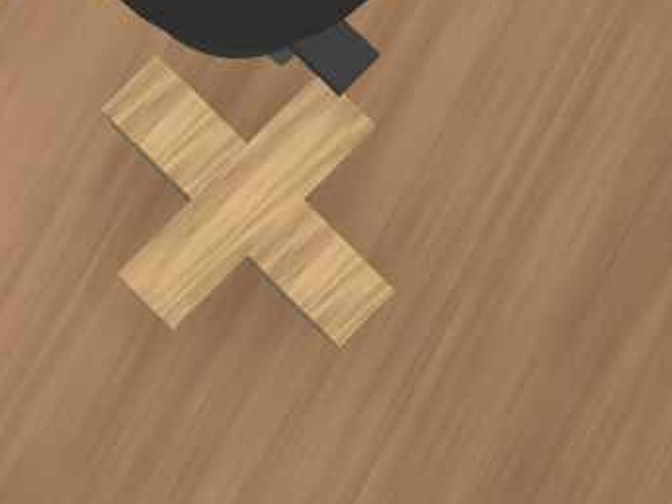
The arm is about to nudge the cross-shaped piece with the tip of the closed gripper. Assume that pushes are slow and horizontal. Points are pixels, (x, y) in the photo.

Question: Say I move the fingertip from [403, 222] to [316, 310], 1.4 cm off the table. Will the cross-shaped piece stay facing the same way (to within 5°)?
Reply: No.
